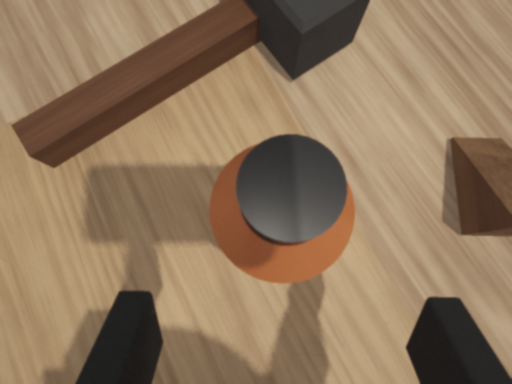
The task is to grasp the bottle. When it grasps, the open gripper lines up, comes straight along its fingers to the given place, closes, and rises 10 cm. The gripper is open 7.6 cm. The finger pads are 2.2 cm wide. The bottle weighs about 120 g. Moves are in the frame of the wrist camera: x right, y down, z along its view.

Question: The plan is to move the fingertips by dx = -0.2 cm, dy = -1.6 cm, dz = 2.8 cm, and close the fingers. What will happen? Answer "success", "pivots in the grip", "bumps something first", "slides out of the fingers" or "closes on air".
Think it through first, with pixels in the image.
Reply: Open fingertips: (176, 247) and (373, 251)
Their height above the table: 5.9 cm
Way in: clear.
The fingers overlap it by 2.1 cm from their tips.
Width at the pads: 4.8 cm
Once gripped, the pads press on it about 15° from head-on.
Weight: about 120 g
Center of mass: (277, 219)
The pads can hold that.
Answer: success
